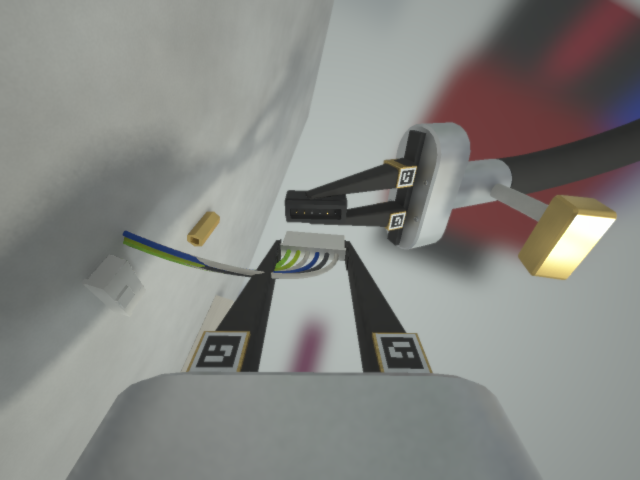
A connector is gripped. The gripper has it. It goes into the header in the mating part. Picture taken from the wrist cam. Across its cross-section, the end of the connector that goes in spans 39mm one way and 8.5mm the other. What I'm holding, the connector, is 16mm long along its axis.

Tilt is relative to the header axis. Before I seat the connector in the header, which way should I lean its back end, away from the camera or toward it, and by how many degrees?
Toward the camera, by 5.3 degrees.
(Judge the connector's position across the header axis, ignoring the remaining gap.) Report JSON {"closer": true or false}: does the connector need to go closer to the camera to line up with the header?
{"closer": true}
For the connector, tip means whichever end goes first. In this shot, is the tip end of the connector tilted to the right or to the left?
It's tilted to the right.
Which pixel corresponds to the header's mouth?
[316, 214]
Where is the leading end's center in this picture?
[315, 237]
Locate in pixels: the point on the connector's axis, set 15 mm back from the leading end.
[312, 252]
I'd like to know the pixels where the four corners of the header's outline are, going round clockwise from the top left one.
[289, 208], [342, 209], [341, 219], [290, 218]
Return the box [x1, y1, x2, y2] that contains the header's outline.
[289, 208, 342, 219]
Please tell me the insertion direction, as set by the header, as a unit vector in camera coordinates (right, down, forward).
[-0.01, -0.54, 0.84]
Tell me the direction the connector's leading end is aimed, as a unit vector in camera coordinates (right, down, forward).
[0.10, -0.62, 0.78]
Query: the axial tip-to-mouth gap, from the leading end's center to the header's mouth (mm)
30.0 mm
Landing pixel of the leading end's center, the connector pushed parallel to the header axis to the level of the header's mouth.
[315, 216]
